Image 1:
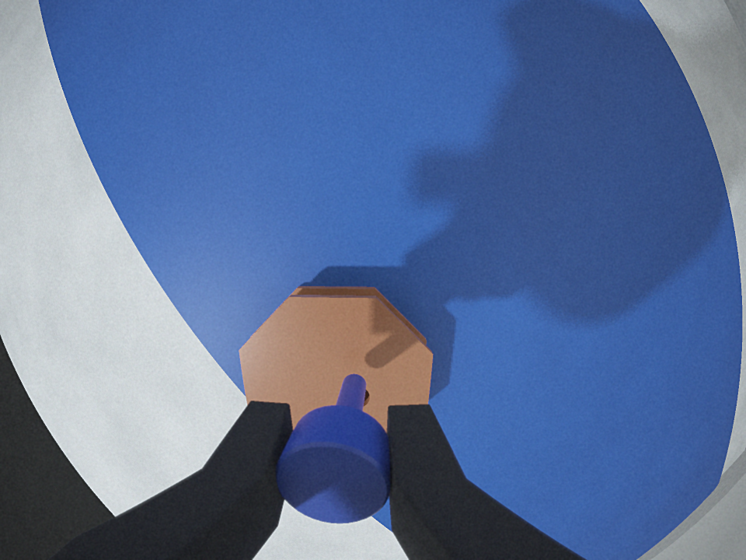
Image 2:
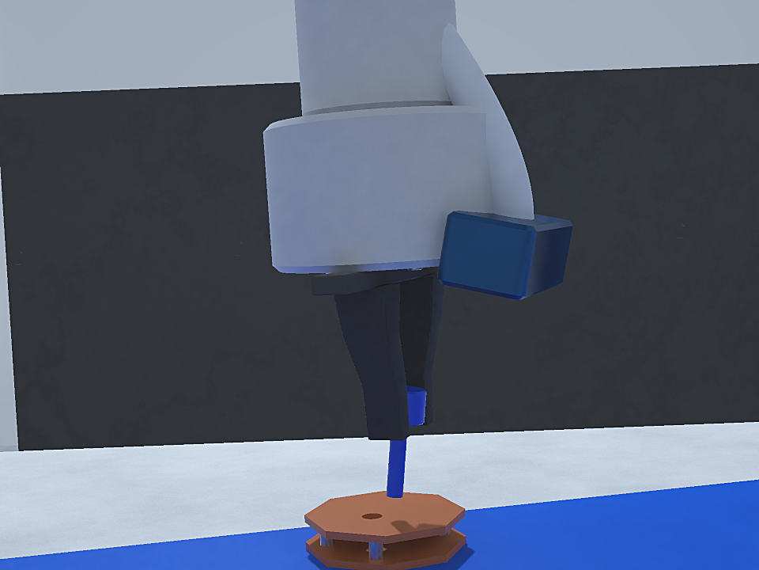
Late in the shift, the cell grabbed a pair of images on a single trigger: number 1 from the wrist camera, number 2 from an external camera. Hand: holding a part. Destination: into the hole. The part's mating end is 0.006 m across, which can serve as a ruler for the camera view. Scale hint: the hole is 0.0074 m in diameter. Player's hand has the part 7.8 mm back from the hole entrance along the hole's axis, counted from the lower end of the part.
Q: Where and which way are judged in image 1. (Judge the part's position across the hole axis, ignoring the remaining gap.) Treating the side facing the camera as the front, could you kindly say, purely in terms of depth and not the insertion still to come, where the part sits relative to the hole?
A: In front of it
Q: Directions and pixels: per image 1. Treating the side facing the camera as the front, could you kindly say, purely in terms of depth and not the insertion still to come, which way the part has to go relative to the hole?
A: Toward the back
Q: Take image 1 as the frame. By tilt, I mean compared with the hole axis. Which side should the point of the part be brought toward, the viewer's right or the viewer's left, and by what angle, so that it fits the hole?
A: The viewer's left, 4°
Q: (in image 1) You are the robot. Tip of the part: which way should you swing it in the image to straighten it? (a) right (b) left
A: b
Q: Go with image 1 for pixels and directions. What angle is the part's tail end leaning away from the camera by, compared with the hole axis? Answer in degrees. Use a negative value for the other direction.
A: -5
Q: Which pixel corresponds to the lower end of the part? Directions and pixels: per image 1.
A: [354, 384]
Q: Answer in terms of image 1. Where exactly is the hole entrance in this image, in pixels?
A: [357, 397]
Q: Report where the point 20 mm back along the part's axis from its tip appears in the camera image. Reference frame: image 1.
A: [345, 426]
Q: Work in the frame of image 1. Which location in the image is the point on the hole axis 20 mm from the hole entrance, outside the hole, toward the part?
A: [355, 441]
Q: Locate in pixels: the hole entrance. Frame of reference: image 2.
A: [372, 516]
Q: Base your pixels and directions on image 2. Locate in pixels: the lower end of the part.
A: [394, 495]
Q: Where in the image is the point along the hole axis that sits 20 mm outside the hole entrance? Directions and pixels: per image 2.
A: [369, 461]
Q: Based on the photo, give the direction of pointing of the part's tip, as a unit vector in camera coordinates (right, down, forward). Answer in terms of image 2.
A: [-0.07, 1.00, 0.05]
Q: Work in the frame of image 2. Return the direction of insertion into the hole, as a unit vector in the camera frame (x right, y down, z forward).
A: [0.04, 1.00, 0.07]
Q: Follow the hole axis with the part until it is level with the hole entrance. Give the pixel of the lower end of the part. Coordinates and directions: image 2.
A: [395, 517]
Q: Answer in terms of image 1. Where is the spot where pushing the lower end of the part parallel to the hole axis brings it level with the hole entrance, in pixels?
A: [355, 370]
